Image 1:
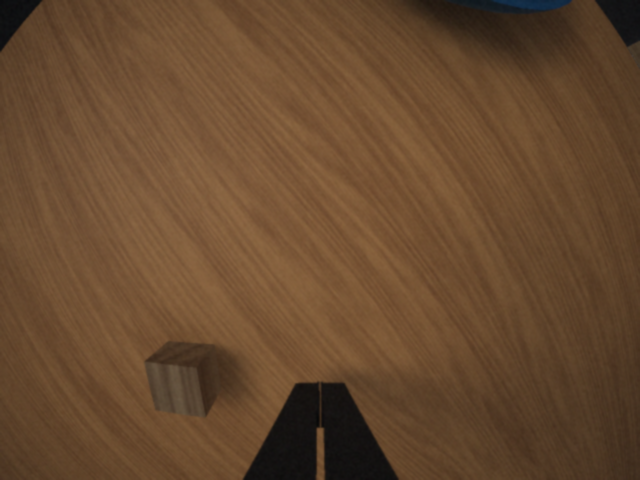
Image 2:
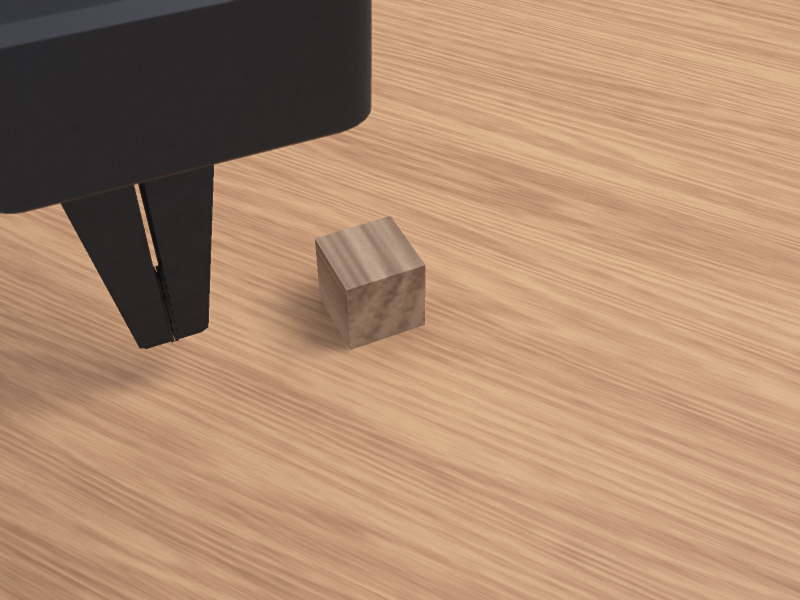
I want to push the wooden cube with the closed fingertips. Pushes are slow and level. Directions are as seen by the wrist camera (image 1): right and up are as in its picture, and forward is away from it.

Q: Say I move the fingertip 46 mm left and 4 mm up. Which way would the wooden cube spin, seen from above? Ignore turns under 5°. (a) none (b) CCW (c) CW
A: b

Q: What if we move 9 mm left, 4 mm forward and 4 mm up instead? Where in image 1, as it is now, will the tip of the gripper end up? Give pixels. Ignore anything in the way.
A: (294, 371)

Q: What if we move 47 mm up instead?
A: (320, 249)

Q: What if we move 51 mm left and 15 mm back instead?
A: (161, 395)

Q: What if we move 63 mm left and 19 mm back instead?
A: (122, 394)
